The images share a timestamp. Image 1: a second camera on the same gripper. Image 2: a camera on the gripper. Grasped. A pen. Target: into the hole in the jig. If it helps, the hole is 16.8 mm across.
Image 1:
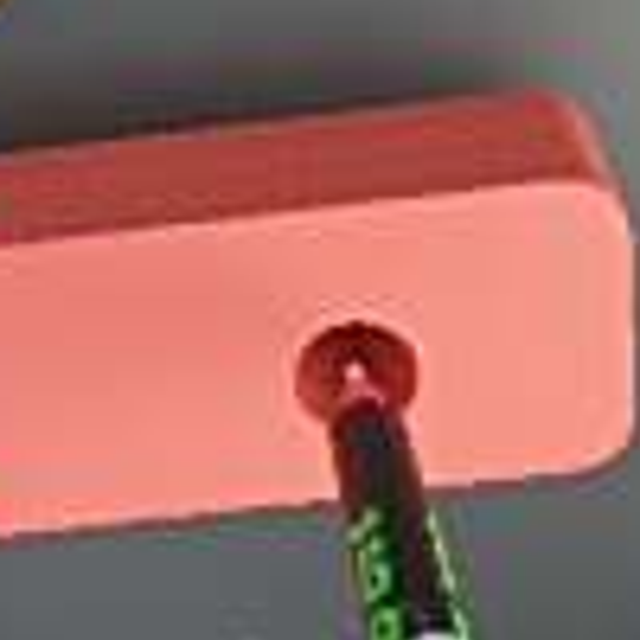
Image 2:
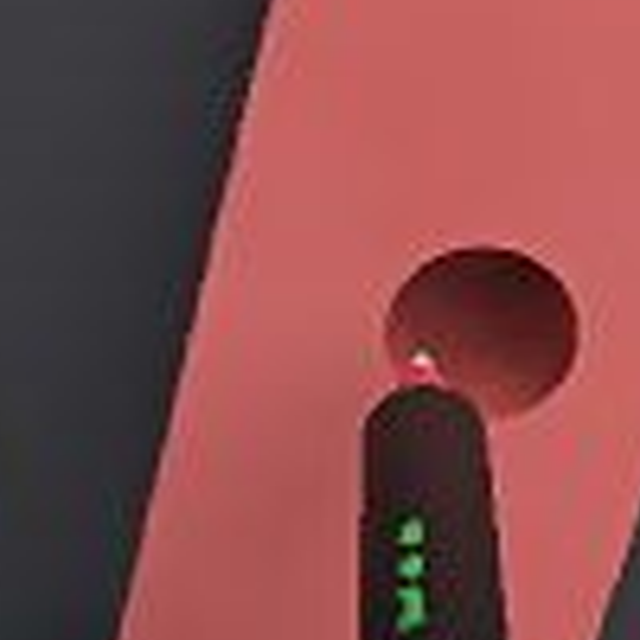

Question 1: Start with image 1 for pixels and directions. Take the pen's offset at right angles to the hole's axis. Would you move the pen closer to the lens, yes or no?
No

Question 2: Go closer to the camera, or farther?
Farther.

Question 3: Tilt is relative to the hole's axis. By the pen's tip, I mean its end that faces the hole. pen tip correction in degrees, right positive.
5

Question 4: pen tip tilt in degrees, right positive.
-5

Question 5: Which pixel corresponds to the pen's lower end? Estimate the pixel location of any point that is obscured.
[352, 368]

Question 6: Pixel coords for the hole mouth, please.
[356, 378]

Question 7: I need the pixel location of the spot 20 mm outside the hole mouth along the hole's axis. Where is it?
[362, 457]

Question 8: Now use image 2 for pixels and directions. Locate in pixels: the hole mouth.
[482, 335]

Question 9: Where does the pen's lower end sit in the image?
[421, 360]

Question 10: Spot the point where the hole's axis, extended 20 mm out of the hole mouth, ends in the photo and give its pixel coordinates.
[484, 448]

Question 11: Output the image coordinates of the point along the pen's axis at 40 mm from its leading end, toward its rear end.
[431, 588]

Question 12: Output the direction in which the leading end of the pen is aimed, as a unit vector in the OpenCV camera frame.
[-0.03, -0.25, 0.97]

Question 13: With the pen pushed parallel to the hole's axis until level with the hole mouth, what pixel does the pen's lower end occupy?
[422, 324]

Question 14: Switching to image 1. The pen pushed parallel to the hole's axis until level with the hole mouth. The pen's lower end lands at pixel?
[350, 343]

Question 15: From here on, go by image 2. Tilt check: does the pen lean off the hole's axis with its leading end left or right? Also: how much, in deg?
left, 2°
